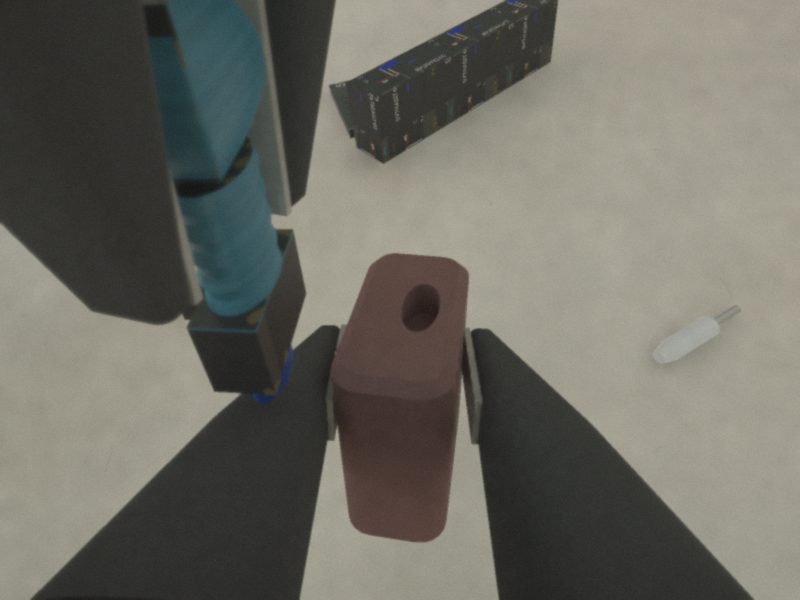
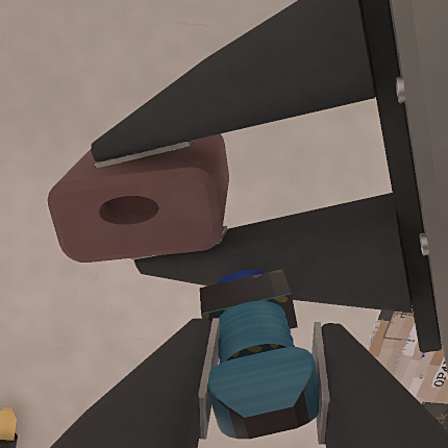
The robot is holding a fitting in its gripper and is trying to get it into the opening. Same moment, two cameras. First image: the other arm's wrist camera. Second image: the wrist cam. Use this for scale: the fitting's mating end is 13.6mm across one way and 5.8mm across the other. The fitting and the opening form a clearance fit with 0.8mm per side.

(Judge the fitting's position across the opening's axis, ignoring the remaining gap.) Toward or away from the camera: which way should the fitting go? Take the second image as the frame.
Toward the camera

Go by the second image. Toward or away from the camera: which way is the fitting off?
Away from the camera

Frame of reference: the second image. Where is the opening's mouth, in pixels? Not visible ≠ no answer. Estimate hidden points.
[128, 210]

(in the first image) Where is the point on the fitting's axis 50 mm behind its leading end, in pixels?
[178, 53]

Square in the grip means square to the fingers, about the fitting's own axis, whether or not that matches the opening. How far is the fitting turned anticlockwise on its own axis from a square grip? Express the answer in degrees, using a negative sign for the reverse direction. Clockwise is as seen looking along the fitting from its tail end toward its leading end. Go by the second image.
12

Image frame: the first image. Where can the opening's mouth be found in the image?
[420, 306]

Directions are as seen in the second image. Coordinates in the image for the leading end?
[241, 280]

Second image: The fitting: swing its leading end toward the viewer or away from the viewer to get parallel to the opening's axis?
Toward

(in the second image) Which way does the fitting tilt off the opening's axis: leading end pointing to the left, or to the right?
Left

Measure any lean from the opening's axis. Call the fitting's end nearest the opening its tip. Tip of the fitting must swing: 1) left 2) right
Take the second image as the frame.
2

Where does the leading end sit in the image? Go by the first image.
[273, 371]

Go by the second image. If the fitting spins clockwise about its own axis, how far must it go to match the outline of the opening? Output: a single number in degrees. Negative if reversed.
5

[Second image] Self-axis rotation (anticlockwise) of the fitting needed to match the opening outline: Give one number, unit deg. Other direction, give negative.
-5

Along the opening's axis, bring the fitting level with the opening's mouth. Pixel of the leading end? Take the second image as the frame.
[242, 272]

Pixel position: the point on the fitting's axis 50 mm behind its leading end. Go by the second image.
[266, 401]

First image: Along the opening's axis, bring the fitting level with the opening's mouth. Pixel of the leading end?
[278, 391]

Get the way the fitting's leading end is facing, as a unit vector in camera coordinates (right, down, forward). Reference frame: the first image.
[0.04, 0.72, 0.69]

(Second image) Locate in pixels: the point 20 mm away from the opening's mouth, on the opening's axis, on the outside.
[110, 241]

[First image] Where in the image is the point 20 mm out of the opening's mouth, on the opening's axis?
[421, 217]

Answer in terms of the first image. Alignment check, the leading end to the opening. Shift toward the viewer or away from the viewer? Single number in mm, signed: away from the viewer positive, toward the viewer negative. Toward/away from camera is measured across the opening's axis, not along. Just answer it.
19.2

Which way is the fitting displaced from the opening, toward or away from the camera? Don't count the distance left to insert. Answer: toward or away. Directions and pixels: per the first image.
toward
